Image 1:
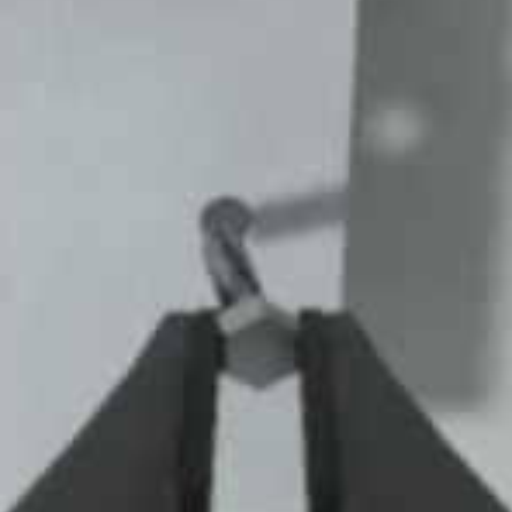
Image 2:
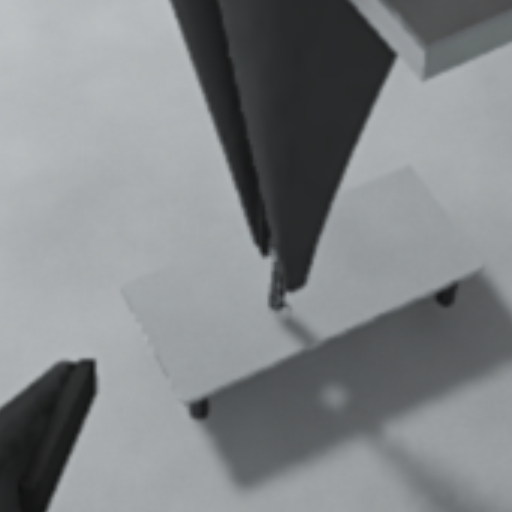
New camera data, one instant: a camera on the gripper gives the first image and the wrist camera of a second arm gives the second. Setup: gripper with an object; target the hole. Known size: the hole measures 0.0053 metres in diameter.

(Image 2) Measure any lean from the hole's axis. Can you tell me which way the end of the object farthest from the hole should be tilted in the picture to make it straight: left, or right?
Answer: Left
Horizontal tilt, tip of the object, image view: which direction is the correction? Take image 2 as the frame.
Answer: Right
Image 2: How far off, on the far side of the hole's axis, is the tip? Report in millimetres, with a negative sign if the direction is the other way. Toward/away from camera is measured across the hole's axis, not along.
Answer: -0.2
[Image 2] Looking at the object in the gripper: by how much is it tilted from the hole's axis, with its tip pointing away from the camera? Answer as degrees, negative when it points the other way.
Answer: 6
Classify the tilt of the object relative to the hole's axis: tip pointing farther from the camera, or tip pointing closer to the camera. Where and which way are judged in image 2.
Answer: farther
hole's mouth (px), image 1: [226, 222]
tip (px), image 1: [221, 243]
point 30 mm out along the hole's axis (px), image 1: [219, 329]
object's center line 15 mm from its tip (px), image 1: [239, 293]
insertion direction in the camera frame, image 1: [0.00, -0.25, 0.97]
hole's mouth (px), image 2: [281, 311]
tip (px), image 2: [275, 304]
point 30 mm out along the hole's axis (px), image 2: [281, 236]
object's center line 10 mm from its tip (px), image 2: [278, 284]
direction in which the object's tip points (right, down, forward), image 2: [-0.09, 0.47, 0.88]
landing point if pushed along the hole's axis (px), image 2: [275, 311]
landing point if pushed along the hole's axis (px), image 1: [221, 233]
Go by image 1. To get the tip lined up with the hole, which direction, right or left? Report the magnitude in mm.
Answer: 0.4 mm right
